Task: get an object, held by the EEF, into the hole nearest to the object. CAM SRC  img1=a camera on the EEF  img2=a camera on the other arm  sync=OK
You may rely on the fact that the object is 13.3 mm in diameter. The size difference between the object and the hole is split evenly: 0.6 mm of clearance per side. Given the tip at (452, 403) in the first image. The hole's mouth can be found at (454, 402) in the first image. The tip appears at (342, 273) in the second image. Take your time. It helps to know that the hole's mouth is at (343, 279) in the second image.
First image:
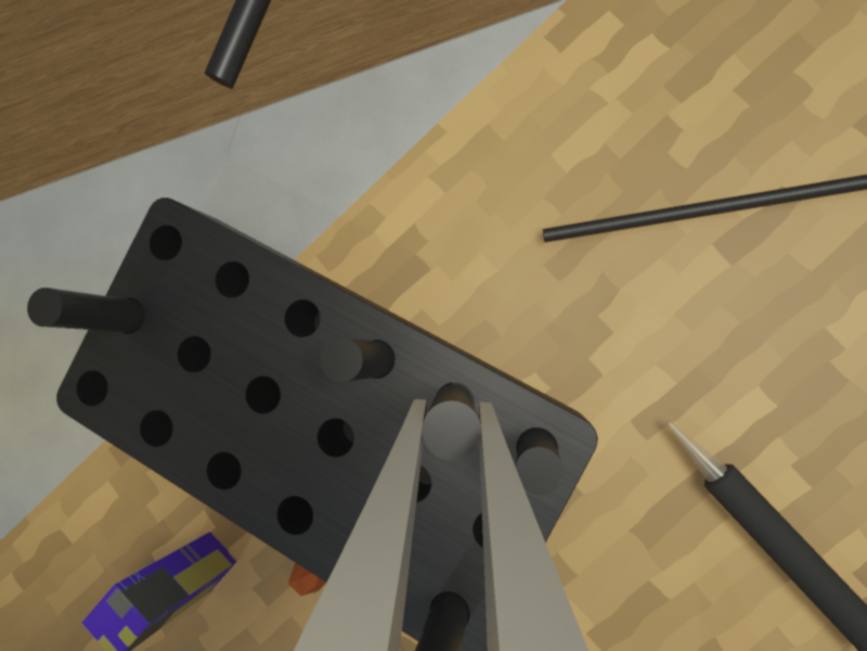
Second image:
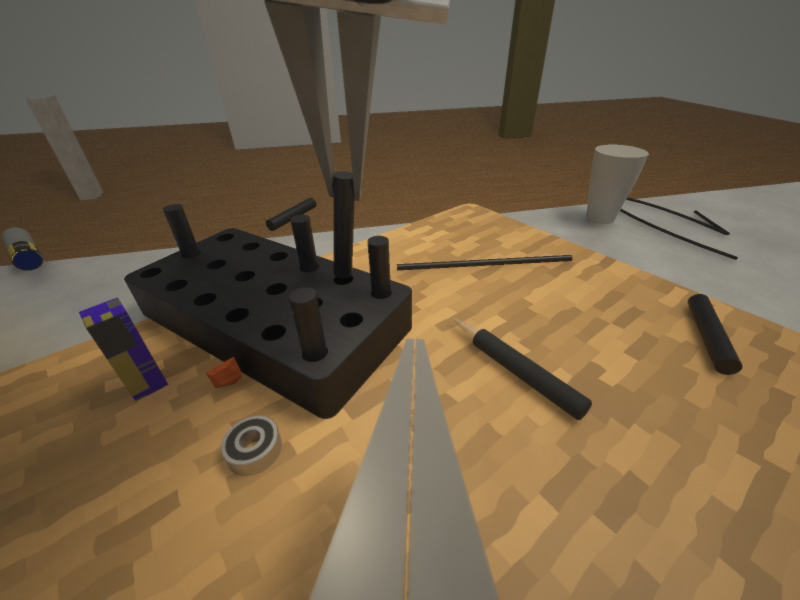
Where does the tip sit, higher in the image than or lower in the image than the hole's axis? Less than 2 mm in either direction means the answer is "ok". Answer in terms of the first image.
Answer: ok
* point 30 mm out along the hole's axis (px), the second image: (338, 242)
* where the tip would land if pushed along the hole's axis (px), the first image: (454, 402)
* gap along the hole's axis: 5.4 mm
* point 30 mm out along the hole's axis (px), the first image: (441, 410)

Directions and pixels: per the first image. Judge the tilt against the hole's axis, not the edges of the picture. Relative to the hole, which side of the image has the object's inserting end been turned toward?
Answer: Left

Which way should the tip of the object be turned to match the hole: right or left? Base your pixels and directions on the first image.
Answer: Right
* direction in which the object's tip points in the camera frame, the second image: [-0.11, 0.81, 0.58]
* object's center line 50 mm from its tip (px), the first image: (452, 420)
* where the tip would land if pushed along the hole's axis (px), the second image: (343, 279)

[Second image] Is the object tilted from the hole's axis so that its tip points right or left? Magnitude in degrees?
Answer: left, 7°

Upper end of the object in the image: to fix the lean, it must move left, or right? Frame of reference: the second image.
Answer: left
